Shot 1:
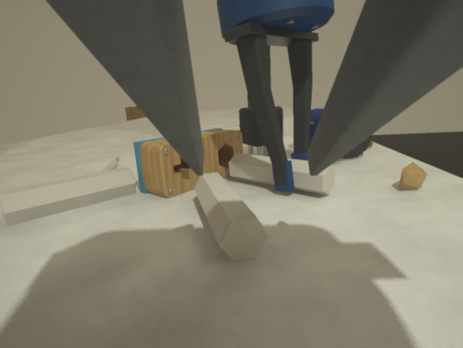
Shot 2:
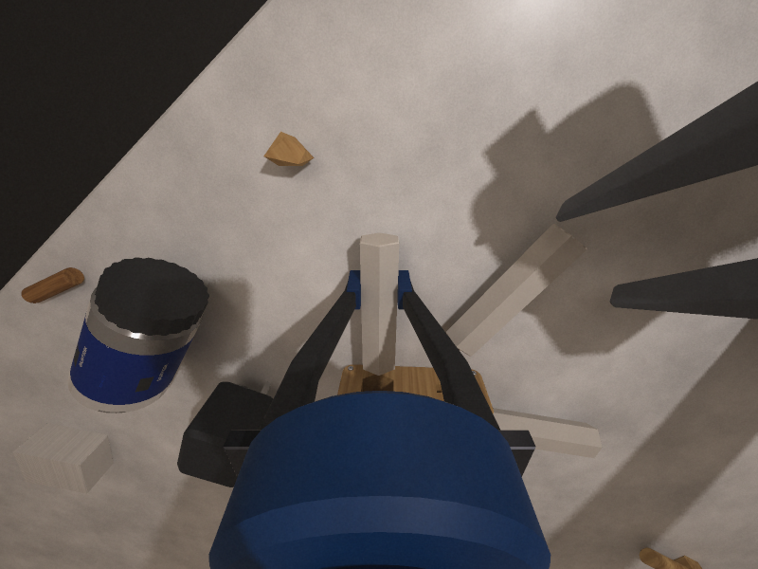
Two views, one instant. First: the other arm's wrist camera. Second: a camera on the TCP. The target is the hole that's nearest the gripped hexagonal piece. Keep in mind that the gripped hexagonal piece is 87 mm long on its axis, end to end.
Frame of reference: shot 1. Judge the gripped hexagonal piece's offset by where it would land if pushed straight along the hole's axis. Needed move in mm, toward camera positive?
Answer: 2 mm
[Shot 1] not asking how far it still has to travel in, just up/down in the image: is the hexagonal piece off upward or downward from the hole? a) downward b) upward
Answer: a
